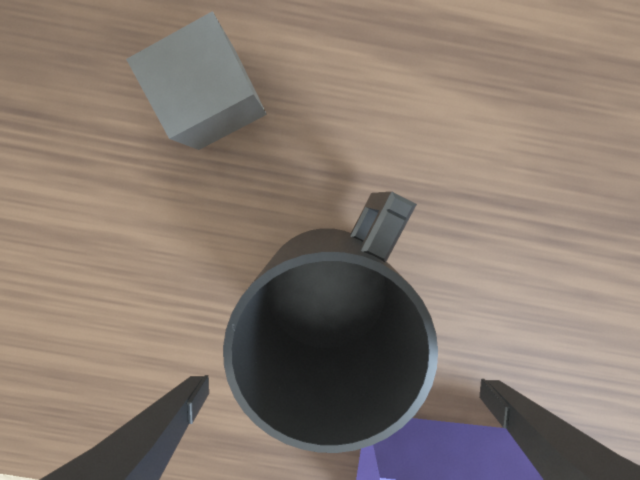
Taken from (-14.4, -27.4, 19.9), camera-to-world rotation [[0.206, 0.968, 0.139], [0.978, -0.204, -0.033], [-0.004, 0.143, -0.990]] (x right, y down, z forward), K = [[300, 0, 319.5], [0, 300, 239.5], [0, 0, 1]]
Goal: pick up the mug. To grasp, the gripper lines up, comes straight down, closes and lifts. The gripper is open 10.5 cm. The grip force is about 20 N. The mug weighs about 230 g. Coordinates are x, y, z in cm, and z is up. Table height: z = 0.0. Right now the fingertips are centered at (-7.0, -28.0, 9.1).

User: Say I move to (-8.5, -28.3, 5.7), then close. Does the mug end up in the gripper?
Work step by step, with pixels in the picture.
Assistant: Open fingertips: (220, 316) and (433, 318)
Their height above the table: 5.7 cm
Way in: clear.
The fingers overlap it by 2.9 cm from their tips.
Width at the pads: 8.5 cm
Once gripped, the pads press on it head-on.
Weight: about 230 g
Center of mass: (332, 301), 0.2 cm horizontally from the middle of where it's gripped
The pads can hold that.
Answer: Yes
